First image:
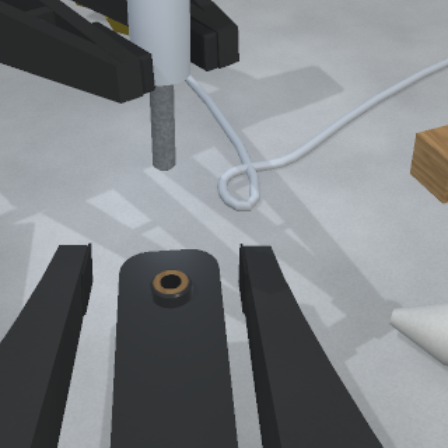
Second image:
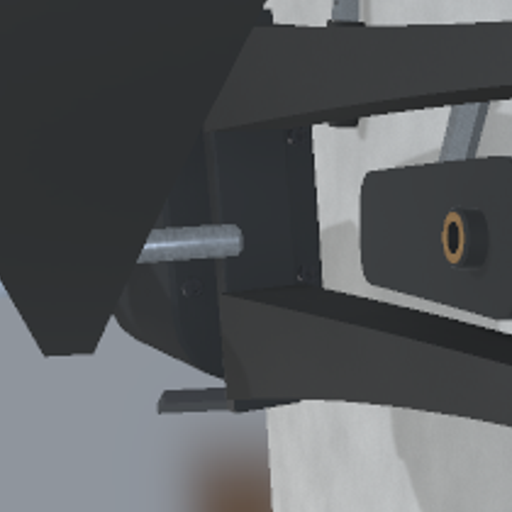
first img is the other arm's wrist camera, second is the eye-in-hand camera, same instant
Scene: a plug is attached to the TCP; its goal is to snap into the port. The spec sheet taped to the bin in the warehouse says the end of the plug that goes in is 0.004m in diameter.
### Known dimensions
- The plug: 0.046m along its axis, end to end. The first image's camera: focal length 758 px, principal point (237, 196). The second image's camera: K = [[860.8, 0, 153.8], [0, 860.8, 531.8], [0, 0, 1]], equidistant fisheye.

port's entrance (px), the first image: (170, 281)
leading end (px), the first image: (164, 166)
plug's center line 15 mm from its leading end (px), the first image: (161, 89)
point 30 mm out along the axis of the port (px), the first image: (160, 155)
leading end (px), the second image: (240, 239)
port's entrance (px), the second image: (453, 237)
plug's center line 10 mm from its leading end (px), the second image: (159, 245)
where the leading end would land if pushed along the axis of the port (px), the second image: (451, 241)
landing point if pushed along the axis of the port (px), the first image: (173, 284)
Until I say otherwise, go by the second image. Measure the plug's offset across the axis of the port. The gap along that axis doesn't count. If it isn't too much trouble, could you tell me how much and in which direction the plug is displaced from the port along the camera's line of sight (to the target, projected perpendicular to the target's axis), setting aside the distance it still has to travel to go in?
0.7 mm away from the camera
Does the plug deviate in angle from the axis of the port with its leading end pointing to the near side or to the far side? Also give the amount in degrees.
far side, 2°
